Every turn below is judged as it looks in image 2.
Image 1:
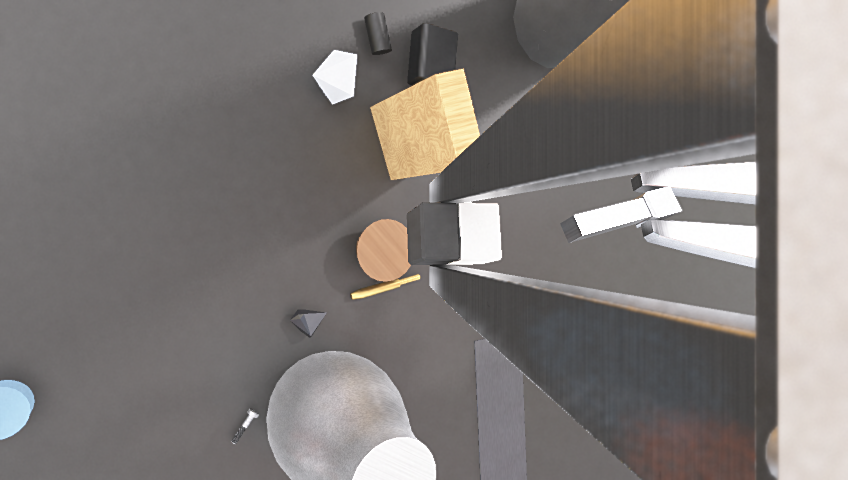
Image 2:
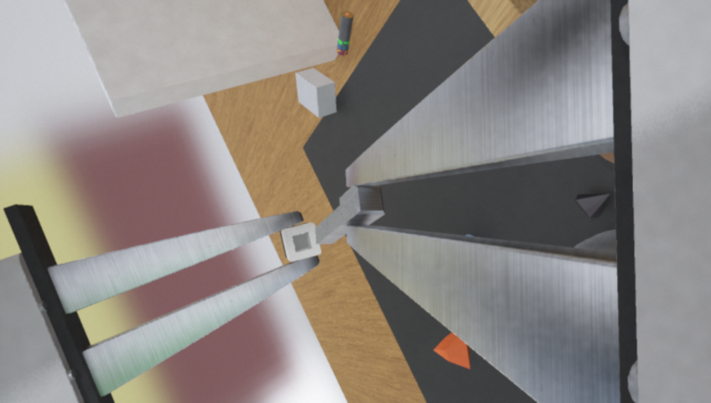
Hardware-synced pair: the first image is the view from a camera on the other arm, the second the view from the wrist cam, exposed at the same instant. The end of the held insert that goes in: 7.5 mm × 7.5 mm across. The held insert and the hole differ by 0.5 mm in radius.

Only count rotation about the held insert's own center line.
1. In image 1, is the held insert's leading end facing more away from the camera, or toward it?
toward

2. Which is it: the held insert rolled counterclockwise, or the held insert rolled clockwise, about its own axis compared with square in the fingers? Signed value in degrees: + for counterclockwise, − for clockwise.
-1.0
